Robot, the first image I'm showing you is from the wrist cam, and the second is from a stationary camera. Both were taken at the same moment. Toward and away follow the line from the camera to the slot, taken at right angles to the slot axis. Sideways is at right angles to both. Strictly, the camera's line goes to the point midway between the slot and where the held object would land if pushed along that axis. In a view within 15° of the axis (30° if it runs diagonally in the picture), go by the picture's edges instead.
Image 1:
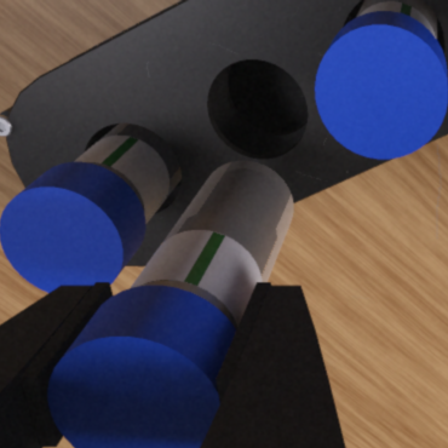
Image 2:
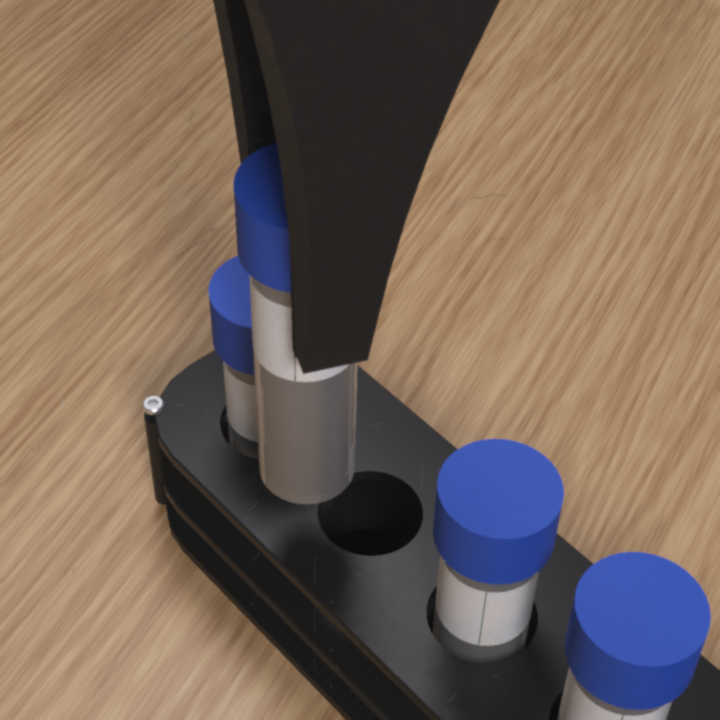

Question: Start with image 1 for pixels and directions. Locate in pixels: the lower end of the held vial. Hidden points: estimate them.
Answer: [249, 202]

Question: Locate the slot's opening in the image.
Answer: [257, 110]

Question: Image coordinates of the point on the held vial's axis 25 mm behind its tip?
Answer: [222, 251]

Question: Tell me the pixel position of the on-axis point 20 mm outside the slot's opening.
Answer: [239, 137]

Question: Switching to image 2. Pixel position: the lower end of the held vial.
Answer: [307, 469]

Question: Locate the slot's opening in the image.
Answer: [370, 512]

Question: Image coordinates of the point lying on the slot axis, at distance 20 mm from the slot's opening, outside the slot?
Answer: [372, 453]

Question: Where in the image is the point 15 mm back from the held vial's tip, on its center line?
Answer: [306, 421]

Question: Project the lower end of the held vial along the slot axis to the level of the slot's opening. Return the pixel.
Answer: [307, 529]

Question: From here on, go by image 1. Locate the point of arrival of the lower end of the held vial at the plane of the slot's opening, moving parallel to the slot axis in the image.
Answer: [266, 170]

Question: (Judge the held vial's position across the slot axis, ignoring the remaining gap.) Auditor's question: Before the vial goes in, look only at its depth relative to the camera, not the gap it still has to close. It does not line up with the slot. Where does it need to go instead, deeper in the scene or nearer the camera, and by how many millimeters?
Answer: Nearer the camera, 11.3 mm

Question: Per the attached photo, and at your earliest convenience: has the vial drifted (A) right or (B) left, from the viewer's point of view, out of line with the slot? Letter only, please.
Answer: A

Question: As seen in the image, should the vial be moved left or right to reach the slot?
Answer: Left

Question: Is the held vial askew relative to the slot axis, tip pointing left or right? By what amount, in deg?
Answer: 0°

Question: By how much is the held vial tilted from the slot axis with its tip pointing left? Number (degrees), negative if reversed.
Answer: 0

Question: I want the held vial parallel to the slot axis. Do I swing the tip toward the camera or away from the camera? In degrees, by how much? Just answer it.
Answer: 0°

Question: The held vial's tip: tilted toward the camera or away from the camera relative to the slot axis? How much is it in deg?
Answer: 0°
